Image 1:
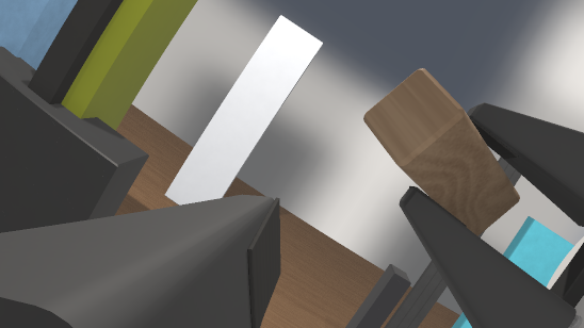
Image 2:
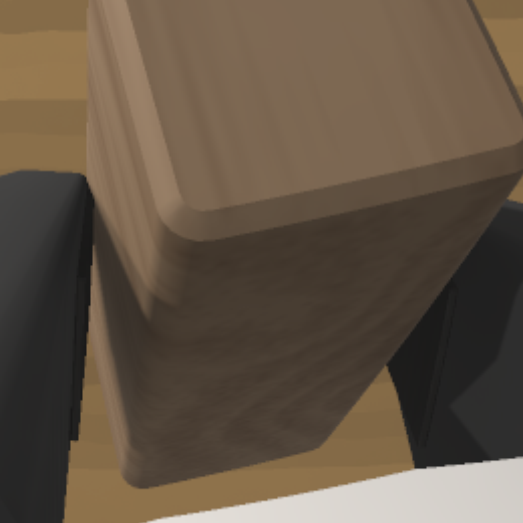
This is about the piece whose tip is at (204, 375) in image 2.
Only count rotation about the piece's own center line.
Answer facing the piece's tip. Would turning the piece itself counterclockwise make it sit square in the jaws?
Yes
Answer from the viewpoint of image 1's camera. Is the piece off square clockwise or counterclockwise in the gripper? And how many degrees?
15° clockwise
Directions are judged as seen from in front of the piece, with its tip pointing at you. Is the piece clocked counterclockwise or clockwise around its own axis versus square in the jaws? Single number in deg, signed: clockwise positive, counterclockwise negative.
+15
